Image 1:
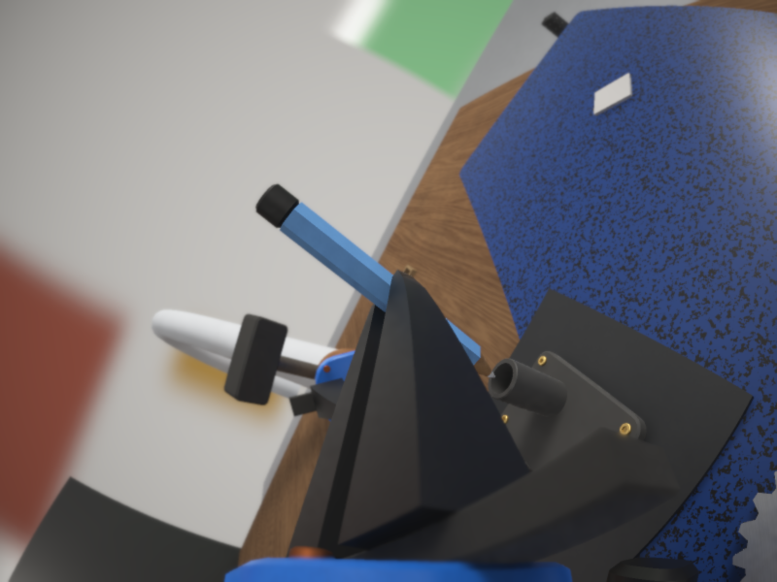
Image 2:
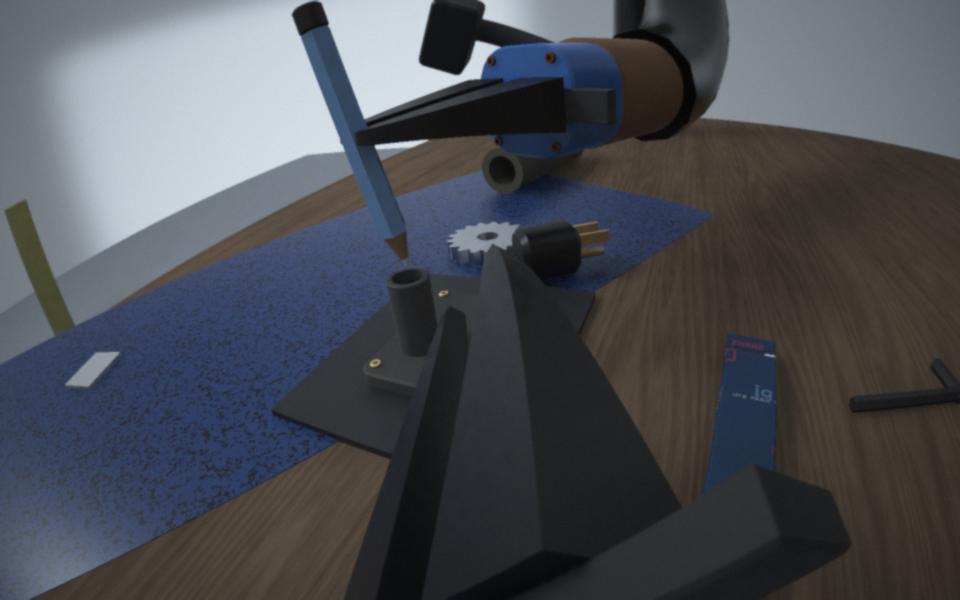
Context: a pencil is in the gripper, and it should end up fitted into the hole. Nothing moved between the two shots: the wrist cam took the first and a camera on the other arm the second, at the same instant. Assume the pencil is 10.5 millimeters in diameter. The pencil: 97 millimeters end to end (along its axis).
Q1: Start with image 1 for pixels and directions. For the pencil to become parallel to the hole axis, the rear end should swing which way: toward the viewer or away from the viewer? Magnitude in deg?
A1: 0 deg
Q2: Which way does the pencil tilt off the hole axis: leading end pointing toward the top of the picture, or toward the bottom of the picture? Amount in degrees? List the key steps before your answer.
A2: Leading end at (494, 377)
50 mm back along its center line: (387, 292)
If it were straight, that would be at (369, 325)
The difference has a component of 36.8 px toward the top of the picture
At about 3.29 px/mm, that's 36.8 / 3.29 = 11.2 mm
Its rear end leans asin(11.2 / 50) = 13° that way, so its leading end points toward the bottom of the picture
Answer: Down, 13 deg
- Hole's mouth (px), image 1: (501, 378)
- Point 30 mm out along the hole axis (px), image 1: (434, 350)
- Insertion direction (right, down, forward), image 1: [0.86, 0.40, 0.31]
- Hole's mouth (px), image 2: (407, 276)
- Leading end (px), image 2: (407, 265)
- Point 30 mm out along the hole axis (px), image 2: (393, 196)
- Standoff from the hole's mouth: 4.0 mm
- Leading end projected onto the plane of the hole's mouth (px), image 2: (409, 275)
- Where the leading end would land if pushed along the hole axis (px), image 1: (502, 380)
